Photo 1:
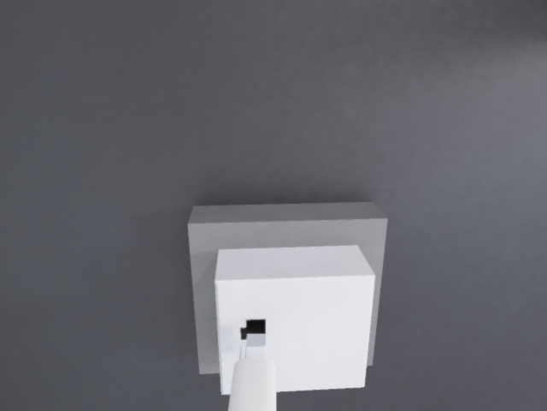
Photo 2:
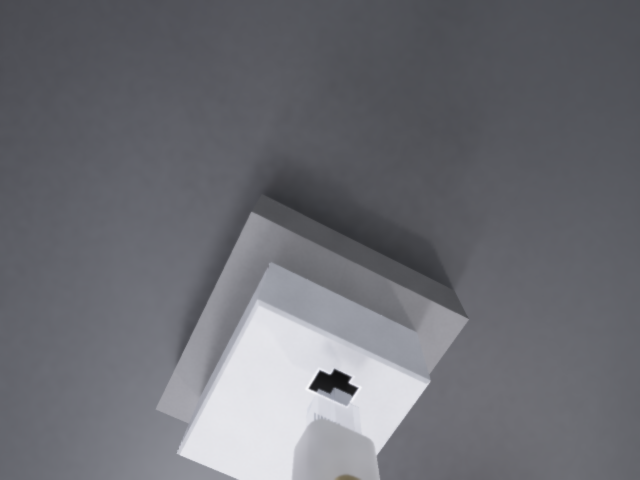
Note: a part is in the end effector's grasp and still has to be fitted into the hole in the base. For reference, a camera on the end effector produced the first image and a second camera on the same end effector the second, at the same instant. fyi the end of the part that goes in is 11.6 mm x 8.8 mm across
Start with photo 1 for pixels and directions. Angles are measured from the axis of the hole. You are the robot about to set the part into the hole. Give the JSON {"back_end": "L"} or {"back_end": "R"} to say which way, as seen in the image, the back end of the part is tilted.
{"back_end": "L"}
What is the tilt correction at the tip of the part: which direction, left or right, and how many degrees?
Left, 4°
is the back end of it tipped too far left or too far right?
left
